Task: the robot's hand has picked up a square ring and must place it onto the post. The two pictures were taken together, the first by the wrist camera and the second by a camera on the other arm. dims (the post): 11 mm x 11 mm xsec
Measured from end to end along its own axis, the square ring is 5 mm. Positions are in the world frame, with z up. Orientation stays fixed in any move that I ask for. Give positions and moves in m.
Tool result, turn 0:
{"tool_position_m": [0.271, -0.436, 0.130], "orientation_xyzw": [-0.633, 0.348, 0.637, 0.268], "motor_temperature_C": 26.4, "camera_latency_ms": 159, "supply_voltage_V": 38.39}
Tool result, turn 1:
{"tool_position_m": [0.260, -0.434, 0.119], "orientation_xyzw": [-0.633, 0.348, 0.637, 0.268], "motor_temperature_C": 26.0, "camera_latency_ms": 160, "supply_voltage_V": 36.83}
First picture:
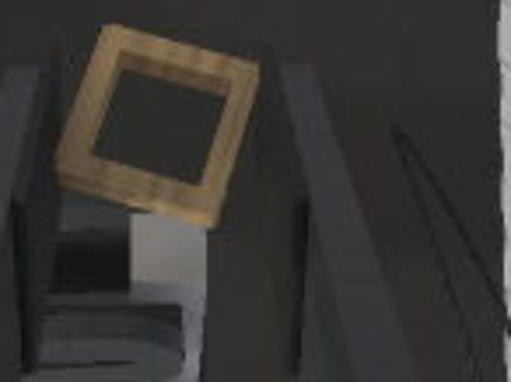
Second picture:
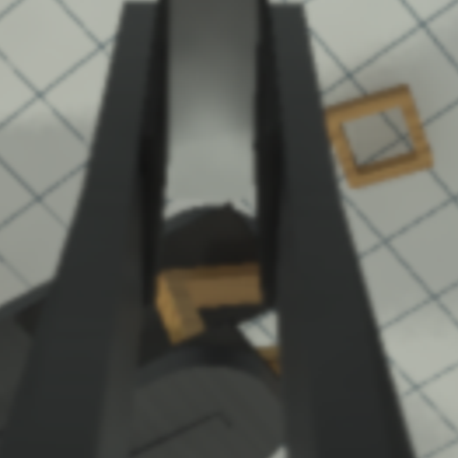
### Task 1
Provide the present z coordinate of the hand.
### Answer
0.119 m
